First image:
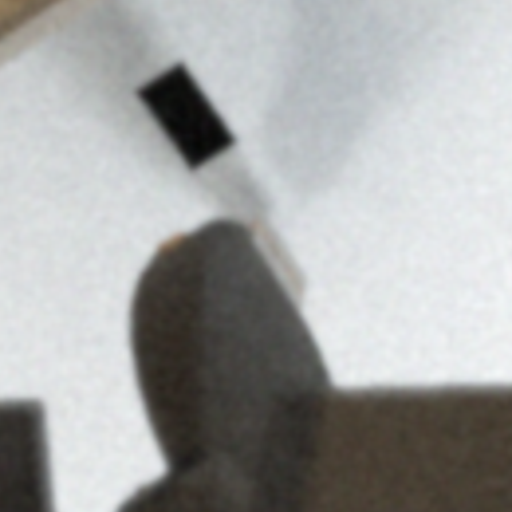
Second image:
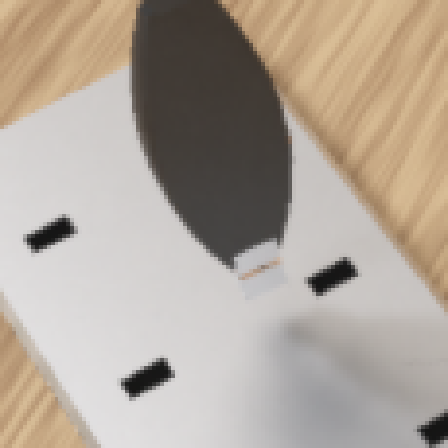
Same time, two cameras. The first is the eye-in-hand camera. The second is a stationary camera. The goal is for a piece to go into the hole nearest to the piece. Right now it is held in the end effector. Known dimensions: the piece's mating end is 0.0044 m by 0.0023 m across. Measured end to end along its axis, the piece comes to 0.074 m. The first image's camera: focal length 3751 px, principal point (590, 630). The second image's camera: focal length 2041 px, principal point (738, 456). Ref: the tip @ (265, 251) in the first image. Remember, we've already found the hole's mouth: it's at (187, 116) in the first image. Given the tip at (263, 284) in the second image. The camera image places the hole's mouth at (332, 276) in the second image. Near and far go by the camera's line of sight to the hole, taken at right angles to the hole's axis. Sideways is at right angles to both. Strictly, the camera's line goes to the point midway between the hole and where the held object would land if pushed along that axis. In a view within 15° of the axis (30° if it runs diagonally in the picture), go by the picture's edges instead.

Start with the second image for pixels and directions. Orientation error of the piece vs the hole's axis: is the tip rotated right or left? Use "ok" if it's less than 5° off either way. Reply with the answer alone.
ok
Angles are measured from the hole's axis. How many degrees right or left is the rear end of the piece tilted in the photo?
2° right.
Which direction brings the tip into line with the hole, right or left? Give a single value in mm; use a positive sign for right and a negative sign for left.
6.7
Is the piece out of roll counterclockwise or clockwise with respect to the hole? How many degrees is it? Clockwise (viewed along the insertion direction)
Clockwise, 2°
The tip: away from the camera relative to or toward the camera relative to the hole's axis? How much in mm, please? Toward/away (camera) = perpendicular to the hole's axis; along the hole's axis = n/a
Toward, 1.7 mm
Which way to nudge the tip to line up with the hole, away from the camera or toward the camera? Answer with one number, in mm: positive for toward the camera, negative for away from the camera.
-1.7
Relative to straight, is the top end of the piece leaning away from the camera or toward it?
It leans 2 degrees away from the camera.
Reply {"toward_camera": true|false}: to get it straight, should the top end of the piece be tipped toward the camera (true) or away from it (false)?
{"toward_camera": true}
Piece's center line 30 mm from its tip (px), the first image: (231, 447)
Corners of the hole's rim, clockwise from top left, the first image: (134, 91), (182, 59), (239, 141), (191, 172)
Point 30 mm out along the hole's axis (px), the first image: (166, 304)
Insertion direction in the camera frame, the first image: [-0.07, -0.39, 0.92]
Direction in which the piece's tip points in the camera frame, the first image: [-0.03, -0.37, 0.93]
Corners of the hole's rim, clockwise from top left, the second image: (303, 279), (346, 256), (360, 274), (317, 298)
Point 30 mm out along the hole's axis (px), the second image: (264, 74)
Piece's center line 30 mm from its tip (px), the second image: (193, 67)
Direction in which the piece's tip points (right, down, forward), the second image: [0.01, 0.56, 0.83]
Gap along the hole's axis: 4.3 mm
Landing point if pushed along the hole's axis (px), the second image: (272, 310)
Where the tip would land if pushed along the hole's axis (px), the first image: (266, 226)
